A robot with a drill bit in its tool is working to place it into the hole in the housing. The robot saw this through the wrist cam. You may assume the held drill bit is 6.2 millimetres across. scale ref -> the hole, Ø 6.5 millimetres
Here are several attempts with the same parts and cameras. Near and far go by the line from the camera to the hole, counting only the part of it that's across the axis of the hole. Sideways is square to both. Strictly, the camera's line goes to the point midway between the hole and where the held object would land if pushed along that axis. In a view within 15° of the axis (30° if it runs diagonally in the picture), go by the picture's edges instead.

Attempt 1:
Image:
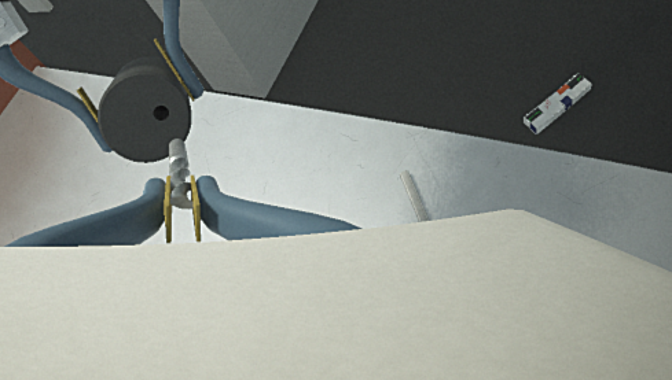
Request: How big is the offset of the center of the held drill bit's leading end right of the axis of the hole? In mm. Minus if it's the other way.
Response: 6

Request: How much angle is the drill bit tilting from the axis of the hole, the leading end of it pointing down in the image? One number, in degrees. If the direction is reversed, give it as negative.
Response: 7
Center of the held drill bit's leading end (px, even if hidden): [177, 146]

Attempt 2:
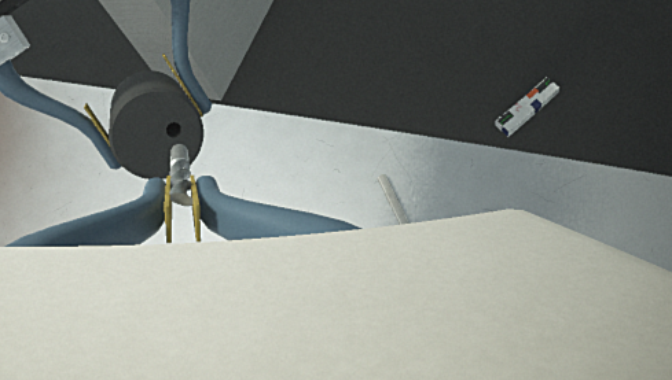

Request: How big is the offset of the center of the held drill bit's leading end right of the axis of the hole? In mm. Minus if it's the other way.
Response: -1

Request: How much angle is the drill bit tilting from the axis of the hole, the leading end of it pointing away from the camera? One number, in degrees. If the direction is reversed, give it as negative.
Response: 11
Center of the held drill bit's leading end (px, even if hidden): [179, 151]

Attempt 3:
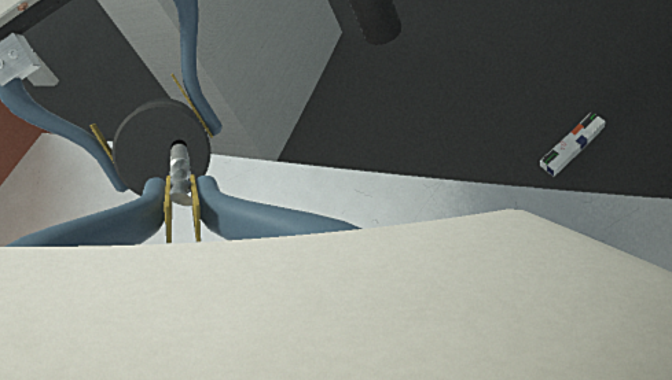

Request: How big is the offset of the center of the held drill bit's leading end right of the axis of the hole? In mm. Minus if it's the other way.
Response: 0

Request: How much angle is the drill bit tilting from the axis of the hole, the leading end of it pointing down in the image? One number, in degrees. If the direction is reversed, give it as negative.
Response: 0
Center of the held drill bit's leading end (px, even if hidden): [179, 151]

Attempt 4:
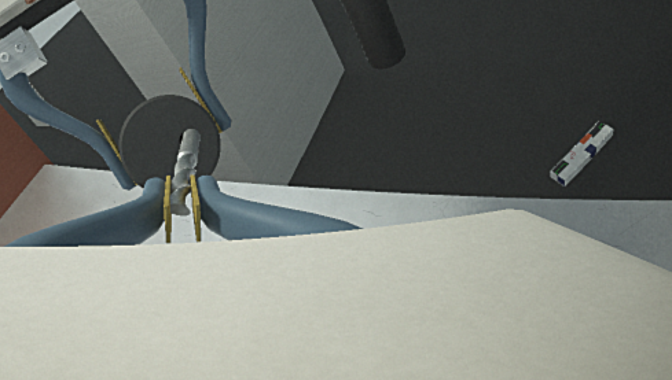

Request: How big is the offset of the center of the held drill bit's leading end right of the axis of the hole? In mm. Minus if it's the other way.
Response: 1

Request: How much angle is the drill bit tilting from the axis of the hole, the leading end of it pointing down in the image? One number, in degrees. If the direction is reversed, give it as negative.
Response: -12
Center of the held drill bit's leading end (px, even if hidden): [191, 136]

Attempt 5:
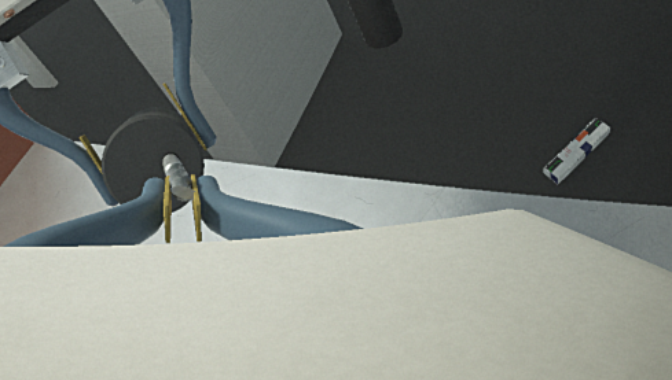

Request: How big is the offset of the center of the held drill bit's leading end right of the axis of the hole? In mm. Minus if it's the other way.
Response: 0

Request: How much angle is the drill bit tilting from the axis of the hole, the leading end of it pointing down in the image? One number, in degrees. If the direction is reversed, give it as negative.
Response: 4
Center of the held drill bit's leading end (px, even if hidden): [170, 162]

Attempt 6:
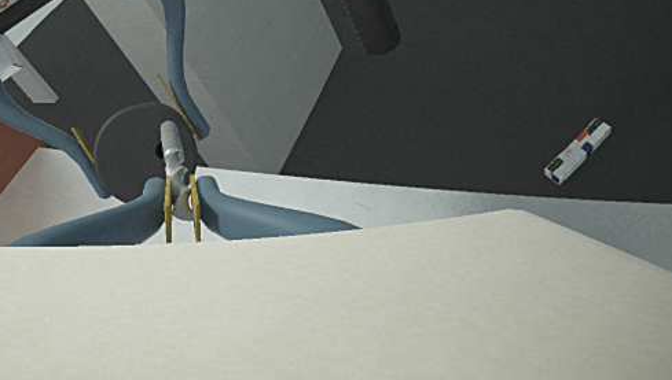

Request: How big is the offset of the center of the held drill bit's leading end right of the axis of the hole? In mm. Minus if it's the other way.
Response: 2

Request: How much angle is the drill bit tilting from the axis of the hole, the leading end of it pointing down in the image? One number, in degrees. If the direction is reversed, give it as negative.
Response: -12
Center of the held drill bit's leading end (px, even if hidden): [168, 128]
